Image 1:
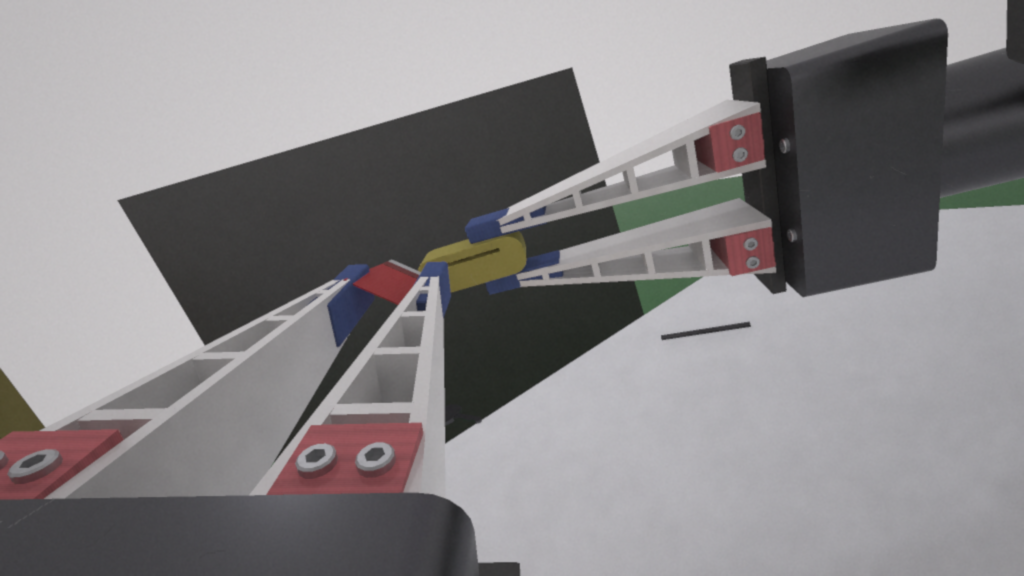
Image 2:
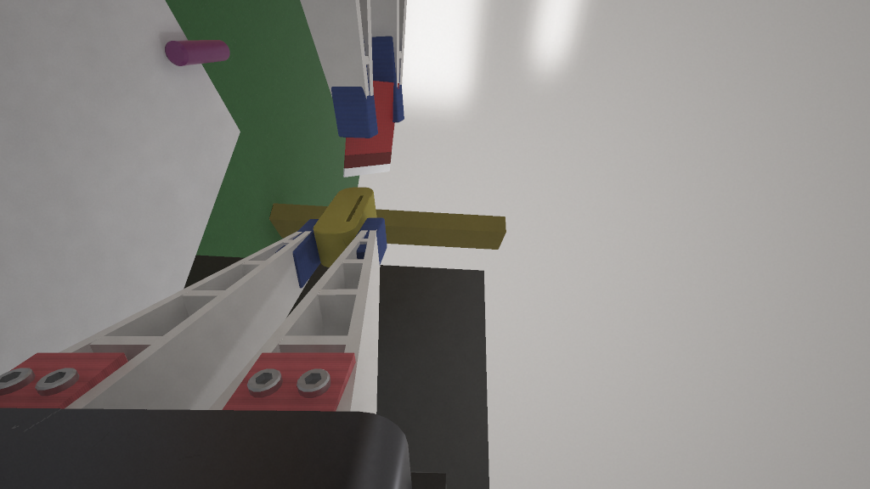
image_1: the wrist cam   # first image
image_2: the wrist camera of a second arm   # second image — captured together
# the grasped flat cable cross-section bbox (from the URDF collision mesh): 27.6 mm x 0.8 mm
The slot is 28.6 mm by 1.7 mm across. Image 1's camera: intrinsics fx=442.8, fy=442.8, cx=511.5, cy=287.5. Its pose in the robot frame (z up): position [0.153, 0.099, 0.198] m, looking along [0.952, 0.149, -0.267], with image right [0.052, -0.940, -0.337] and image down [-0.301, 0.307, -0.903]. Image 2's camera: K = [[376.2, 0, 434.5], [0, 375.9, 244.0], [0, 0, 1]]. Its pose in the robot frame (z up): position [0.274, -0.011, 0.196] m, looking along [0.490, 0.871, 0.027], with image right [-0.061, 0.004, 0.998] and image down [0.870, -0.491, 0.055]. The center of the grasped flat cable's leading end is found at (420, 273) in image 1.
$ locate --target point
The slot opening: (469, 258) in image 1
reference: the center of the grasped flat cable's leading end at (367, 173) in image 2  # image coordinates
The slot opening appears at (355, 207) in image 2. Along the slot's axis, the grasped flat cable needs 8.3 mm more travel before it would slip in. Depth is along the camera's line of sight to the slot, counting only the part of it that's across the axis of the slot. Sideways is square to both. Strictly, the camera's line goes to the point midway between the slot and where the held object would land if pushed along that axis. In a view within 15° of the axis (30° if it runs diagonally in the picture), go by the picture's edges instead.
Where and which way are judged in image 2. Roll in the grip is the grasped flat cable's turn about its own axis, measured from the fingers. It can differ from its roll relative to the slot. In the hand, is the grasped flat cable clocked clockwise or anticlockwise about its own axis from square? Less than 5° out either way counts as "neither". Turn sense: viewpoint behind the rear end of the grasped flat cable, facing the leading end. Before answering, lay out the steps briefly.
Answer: Across its leading end, its midline runs from (344, 176) to (388, 171)
Square in the fingers, that would run from (354, 180) to (379, 168)
So it's rolled about 25° clockwise
Answer: clockwise
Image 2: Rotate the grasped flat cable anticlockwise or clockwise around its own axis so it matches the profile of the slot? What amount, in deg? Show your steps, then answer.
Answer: Across its leading end, its midline runs from (344, 176) to (388, 171)
Matched to the slot, that would run from (361, 182) to (372, 166)
So it's rolled about 39° clockwise
Answer: anticlockwise, 39°
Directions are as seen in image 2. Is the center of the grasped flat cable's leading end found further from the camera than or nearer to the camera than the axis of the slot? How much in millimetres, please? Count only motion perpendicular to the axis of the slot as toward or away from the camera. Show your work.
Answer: Image 2: leading end at (367, 173), slot at (355, 207)
Image 1: leading end at (420, 273), slot at (469, 258)
Let g be the gap along the axis, d the offset away from image 2's camera, and s the offset to the right in image 2
s ≈ 7.8 mm
In image 2 it looks 14.9 mm out along the axis: 0.92 g + 0.38 d - 0.01 s = 14.9
In image 1 it looks -17.9 mm across the axis (right is positive): -0.62 d - 0.78 s = -17.9
Solving: g = 8.4 mm, d = 19.1 mm
Answer: further, 19.1 mm
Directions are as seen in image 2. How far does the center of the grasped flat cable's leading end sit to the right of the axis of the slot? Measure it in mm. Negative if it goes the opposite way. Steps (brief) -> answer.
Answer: Leading end at (367, 173), slot at (355, 207)
Gap along the axis ≈ 8.3 mm
Pushed straight in, it lands at (369, 190)
Its miss has a component of 16.9 px to the right
Scale that way ≈ 2.17 px/mm
Offset = 16.9 / 2.17 = 7.8 mm
Answer: 7.8
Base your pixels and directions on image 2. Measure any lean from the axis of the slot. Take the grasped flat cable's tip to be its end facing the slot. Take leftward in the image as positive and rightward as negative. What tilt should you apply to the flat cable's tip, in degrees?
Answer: -12°
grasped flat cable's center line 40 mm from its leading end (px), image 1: (381, 295)
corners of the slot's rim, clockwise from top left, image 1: (438, 266), (498, 248), (500, 251), (439, 269)
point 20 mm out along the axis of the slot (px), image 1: (463, 275)
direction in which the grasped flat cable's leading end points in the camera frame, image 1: [0.14, -0.22, 0.97]
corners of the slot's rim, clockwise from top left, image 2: (360, 195), (363, 195), (349, 221), (345, 221)
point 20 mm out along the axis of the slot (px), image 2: (348, 163)
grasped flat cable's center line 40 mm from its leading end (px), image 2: (375, 84)
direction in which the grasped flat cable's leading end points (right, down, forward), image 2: [-0.16, 0.88, 0.44]
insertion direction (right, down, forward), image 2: [0.04, 0.87, 0.49]
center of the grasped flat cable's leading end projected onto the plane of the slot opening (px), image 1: (424, 266)
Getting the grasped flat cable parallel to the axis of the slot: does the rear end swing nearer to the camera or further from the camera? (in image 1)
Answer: further
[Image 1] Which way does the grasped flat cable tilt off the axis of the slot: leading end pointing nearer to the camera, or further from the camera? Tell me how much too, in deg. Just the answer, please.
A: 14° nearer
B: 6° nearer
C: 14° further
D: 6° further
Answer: D
